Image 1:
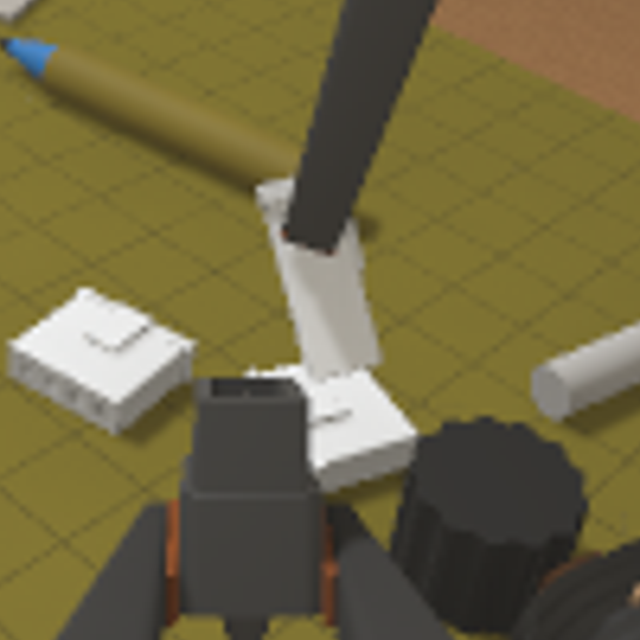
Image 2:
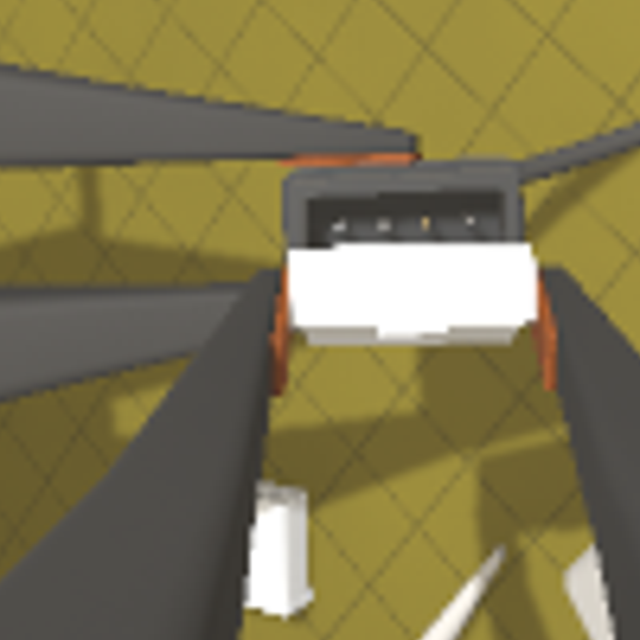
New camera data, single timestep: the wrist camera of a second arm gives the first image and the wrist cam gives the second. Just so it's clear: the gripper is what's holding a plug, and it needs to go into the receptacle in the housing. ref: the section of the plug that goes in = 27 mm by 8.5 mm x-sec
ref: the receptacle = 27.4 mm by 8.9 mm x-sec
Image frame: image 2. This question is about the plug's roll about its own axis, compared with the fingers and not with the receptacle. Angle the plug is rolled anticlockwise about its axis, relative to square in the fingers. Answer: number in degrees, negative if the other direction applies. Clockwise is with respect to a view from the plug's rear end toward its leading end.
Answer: 0

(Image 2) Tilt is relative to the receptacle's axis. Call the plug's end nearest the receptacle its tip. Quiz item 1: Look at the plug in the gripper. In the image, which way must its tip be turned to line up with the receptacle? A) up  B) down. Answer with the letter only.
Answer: A

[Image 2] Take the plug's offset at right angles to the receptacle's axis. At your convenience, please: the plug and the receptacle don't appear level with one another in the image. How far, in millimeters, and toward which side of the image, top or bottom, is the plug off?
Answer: Toward the bottom, 11.3 mm

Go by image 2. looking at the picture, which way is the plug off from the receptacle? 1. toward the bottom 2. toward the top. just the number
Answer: 1

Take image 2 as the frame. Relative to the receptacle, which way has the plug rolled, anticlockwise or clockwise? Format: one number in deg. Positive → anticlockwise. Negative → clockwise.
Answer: -2

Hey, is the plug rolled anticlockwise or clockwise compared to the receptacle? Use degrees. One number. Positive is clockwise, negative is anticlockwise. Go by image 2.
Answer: 2
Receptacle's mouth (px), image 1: (248, 387)
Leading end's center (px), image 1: (341, 365)
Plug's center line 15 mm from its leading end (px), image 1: (310, 247)
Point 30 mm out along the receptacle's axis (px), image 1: (251, 142)
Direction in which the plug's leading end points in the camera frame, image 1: [0.26, 0.97, 0.02]
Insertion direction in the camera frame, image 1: [-0.01, 1.00, 0.00]
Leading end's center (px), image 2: (411, 312)
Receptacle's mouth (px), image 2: (405, 225)
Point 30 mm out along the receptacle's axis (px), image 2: (409, 244)
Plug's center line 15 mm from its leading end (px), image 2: (412, 295)
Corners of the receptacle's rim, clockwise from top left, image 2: (302, 197), (504, 186), (507, 252), (305, 264)
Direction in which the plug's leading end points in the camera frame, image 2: [-0.07, 0.34, 0.94]
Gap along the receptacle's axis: 0.0028 m
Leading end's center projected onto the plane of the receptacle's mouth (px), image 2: (410, 309)
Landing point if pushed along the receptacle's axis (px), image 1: (341, 387)
